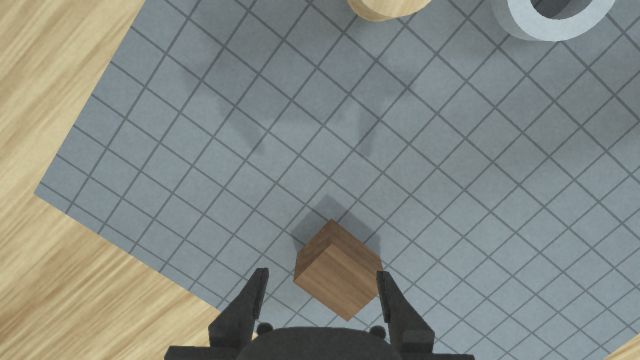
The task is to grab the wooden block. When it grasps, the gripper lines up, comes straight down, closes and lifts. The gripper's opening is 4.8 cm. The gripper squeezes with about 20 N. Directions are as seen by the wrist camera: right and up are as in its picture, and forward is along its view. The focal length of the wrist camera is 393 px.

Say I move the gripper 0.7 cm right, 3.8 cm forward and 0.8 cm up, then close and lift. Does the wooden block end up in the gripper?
No
